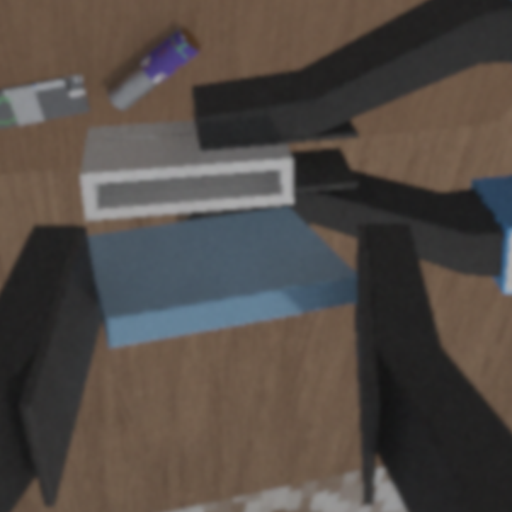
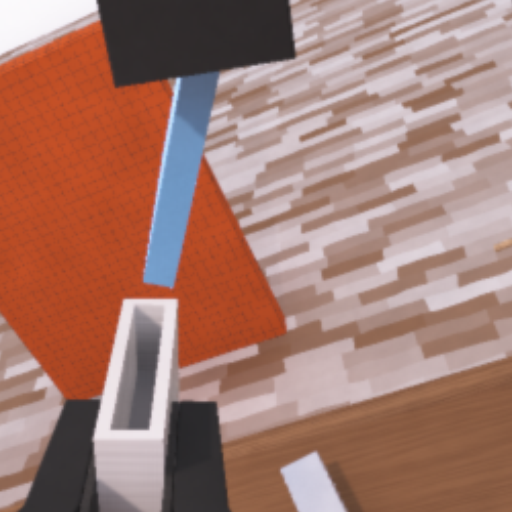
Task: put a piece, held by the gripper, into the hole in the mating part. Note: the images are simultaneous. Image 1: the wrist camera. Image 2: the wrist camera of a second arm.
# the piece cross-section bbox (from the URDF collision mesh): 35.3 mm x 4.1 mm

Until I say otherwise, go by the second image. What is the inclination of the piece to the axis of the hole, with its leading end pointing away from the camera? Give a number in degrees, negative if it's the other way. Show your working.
If it were straight, the piece would be seen about 67° from end-on
It's seen about 57° from end-on
Its rear end leans 67 - 57 = 10° towards the camera, so its leading end points away from the camera
Answer: 10
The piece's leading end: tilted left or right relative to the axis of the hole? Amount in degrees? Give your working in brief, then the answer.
Leading end at (167, 214)
20 mm back along its center line: (191, 92)
If it were straight, that would be at (164, 80)
The difference has a component of 25.9 px right
At about 7.32 px/mm, that's 25.9 / 7.32 = 3.5 mm
Its rear end leans asin(3.5 / 20) = 10° that way, so its leading end points left
Answer: Left, 10°
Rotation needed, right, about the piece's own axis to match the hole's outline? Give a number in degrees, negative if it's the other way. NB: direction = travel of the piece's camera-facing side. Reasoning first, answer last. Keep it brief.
Across its leading end, its midline runs from (153, 211) to (180, 216)
Matched to the hole, that would run from (153, 211) to (180, 216)
So it's rolled about 0°
Answer: 0
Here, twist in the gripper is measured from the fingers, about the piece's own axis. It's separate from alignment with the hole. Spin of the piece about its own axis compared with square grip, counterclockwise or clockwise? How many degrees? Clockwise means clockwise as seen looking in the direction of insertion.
Counterclockwise, 3°
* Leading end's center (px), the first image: (190, 231)
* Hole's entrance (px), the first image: (189, 189)
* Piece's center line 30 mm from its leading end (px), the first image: (227, 292)
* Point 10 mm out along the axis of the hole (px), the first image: (190, 213)
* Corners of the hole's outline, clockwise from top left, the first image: (93, 183), (281, 169), (282, 194), (96, 209)
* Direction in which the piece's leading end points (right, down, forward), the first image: [-0.31, -0.20, 0.93]
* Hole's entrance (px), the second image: (141, 359)
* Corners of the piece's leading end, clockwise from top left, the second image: (162, 154), (187, 159), (173, 288), (142, 283)
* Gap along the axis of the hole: 26.1 mm
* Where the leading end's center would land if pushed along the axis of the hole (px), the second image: (170, 359)
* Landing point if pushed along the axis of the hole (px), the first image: (186, 167)
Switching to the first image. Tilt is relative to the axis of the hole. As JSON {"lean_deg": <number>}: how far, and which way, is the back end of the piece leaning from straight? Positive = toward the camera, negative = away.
{"lean_deg": 11}
